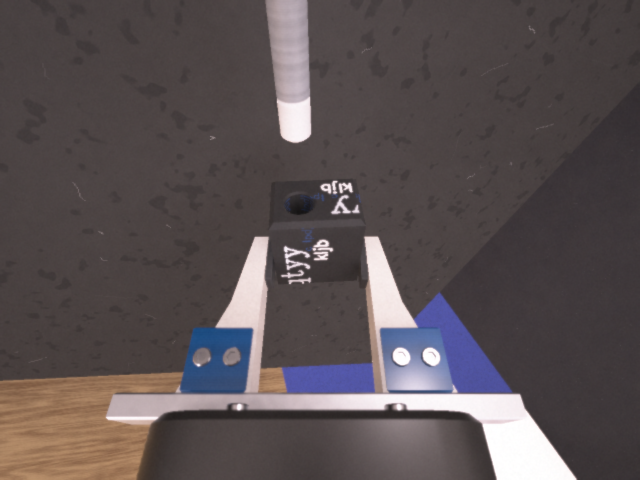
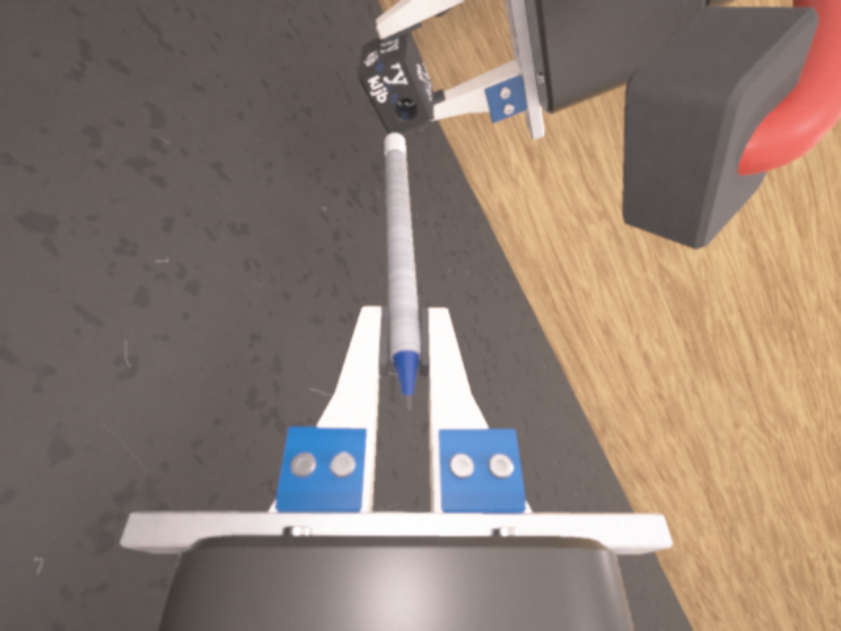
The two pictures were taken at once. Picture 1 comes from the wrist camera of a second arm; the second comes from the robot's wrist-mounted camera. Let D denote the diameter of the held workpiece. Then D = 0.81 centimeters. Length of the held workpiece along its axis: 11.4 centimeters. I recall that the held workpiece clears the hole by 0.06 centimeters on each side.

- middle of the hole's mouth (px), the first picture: (299, 202)
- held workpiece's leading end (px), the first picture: (296, 135)
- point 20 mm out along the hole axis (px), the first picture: (295, 146)
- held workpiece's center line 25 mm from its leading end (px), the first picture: (288, 31)
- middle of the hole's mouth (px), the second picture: (405, 110)
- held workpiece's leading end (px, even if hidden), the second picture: (394, 141)
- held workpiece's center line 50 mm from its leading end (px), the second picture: (398, 226)
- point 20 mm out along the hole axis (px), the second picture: (404, 137)
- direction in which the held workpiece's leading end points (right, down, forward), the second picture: [-0.06, -0.80, 0.59]
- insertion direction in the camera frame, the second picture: [0.00, -0.81, 0.58]
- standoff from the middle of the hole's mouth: 20.3 mm
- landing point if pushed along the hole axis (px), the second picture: (395, 114)
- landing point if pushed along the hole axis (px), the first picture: (299, 193)
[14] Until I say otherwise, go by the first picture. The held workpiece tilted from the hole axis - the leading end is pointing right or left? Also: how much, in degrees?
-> right, 0.6 degrees
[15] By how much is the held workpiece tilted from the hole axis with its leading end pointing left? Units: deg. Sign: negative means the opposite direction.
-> -0.6
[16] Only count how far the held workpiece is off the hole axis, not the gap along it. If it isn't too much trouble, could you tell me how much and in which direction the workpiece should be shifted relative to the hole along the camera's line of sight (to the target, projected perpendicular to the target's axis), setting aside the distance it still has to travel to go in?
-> 4.5 mm toward the camera
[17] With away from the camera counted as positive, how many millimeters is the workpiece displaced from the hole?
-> 4.5 mm
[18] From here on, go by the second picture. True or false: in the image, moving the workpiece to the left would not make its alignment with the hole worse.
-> False
